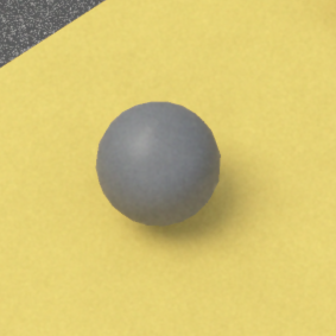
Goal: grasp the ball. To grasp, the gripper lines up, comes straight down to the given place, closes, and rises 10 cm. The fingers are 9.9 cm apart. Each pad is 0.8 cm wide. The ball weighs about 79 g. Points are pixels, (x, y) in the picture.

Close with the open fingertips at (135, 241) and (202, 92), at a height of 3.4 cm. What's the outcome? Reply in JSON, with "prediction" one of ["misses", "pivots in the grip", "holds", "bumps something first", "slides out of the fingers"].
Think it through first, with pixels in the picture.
Way in: clear.
The fingers overlap it by 2.9 cm from their tips.
Width at the pads: 6.1 cm
Once gripped, the pads press on it about 10° from head-on.
Weight: about 79 g
Center of mass: (158, 163), 0.7 cm horizontally from the middle of where it's gripped
The pads can hold that.
Answer: {"prediction": "holds"}
